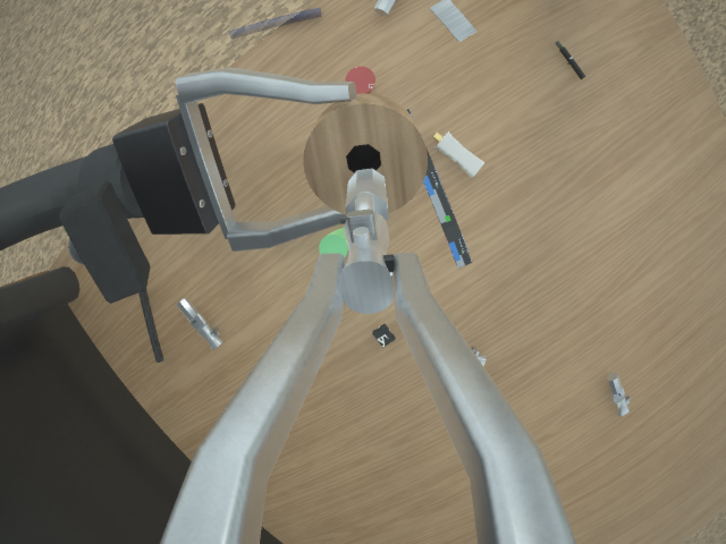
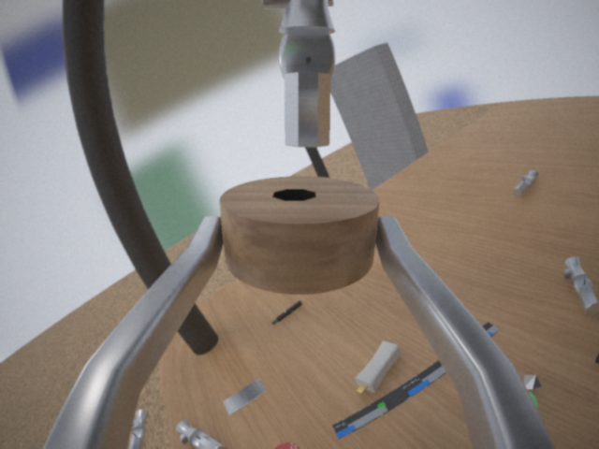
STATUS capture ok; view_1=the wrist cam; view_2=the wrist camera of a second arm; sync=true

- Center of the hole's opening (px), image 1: [363, 160]
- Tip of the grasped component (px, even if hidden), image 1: [367, 185]
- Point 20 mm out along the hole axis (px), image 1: [363, 177]
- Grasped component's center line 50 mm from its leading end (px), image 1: [366, 252]
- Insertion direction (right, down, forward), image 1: [0.01, -0.61, 0.79]
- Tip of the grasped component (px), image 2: [307, 144]
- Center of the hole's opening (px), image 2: [294, 194]
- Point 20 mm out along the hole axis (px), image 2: [294, 138]
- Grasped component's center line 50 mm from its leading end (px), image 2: [307, 4]
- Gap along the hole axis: 17.9 mm
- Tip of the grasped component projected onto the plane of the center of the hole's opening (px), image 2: [306, 193]
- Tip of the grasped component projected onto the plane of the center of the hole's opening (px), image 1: [367, 169]
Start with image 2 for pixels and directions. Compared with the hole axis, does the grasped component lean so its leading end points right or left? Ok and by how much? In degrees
0°
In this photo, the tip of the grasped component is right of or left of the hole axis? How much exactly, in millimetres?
Right, 4.4 mm
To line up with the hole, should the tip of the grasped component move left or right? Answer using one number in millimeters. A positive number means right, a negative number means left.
-4.4
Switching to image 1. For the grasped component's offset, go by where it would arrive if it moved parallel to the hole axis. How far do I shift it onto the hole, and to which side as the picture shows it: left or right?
1.7 mm to the left
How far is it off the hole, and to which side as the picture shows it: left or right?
1.7 mm to the right
